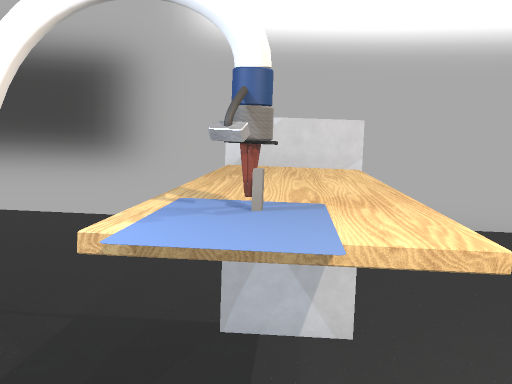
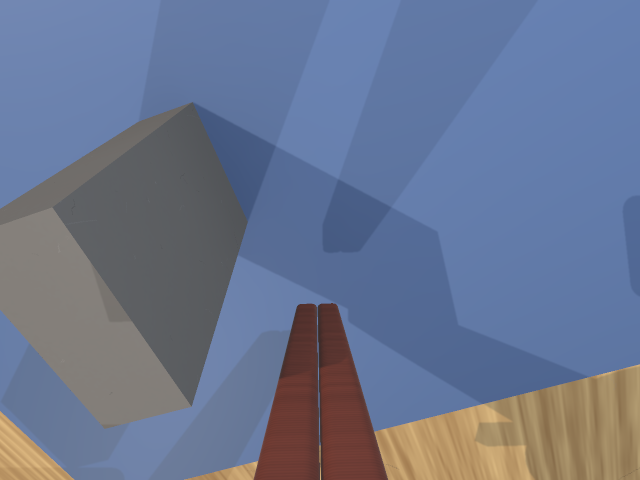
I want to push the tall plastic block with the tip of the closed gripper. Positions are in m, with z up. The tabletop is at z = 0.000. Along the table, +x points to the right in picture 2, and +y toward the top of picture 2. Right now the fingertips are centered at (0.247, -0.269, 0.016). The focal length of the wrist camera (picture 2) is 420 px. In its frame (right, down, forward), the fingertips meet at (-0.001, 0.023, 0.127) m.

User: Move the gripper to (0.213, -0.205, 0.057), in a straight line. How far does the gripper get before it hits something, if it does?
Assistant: About 0.028 m

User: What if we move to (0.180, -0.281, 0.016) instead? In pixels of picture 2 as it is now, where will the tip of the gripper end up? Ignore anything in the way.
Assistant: (103, 346)

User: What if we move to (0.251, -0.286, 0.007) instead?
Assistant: (329, 338)
